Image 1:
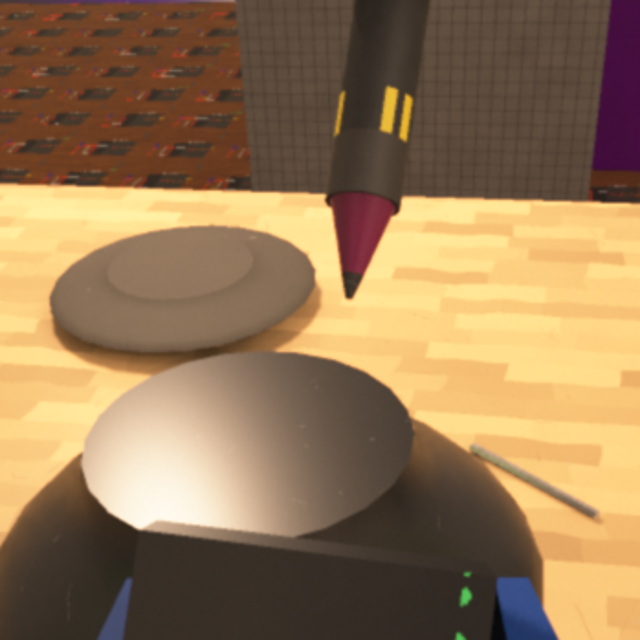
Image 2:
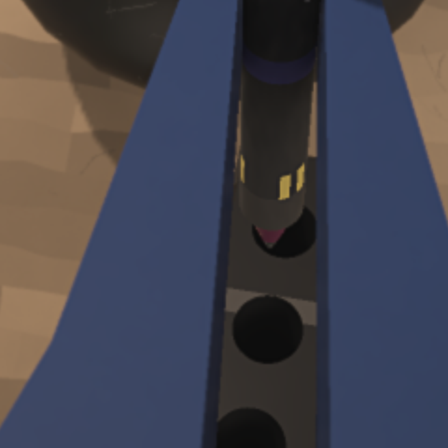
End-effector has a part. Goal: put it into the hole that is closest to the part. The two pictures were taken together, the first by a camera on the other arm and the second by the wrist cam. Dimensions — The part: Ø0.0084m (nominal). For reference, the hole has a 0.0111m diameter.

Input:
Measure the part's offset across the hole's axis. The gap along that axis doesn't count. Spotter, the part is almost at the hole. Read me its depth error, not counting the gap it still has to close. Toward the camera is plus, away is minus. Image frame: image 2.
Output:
+2.4 mm
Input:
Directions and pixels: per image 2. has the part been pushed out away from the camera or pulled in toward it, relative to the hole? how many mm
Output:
pulled in toward the camera, 2.4 mm
